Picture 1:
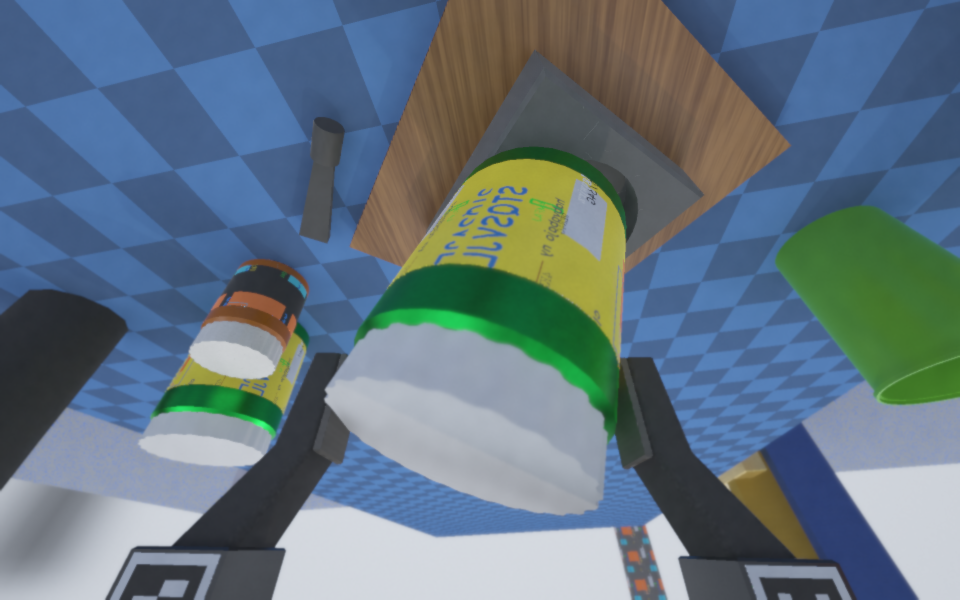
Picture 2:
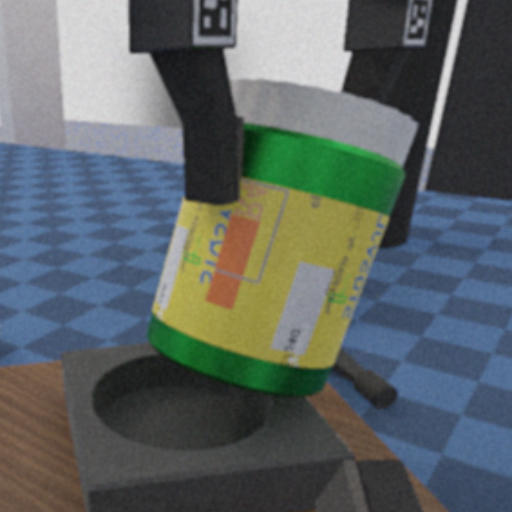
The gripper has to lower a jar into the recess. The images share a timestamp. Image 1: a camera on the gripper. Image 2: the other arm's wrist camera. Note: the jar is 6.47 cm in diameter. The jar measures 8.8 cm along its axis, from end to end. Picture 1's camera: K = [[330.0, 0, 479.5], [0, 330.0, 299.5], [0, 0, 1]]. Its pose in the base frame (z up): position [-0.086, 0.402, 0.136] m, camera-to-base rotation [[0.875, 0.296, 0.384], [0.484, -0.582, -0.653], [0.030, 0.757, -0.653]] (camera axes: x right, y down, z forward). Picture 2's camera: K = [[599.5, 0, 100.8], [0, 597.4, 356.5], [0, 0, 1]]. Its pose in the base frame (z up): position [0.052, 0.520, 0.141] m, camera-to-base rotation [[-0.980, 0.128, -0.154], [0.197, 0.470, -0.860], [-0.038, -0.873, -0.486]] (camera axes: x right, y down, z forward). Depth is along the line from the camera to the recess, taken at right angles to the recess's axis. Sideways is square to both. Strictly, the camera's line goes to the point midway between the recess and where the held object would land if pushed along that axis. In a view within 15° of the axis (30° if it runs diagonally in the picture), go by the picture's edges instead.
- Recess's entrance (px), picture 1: [559, 231]
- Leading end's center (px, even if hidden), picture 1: [535, 229]
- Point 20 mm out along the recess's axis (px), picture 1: [569, 262]
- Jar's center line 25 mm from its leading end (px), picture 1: [520, 271]
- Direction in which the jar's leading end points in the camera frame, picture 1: [0.31, -0.70, 0.64]
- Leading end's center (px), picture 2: [231, 362]
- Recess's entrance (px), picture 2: [180, 395]
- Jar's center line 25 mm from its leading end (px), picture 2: [253, 295]
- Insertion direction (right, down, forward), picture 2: [0.04, 0.87, 0.49]
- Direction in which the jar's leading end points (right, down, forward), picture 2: [-0.24, 0.93, 0.29]
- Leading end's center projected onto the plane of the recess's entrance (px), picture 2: [229, 393]
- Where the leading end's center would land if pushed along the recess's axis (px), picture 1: [530, 209]
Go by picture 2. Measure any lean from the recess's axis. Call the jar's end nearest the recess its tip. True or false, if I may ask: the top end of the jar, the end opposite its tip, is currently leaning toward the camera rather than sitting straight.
False
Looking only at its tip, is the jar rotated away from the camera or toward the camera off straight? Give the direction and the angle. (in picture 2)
Toward the camera, 15°
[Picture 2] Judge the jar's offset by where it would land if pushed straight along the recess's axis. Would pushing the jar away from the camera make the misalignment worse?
Yes
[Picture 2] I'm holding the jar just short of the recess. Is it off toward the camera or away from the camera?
It's off away from the camera.
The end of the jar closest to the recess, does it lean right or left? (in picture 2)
It leans left.
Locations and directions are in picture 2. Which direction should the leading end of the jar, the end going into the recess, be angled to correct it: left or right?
right
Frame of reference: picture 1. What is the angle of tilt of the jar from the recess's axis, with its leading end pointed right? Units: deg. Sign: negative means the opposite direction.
18
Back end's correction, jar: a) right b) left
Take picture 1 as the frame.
a
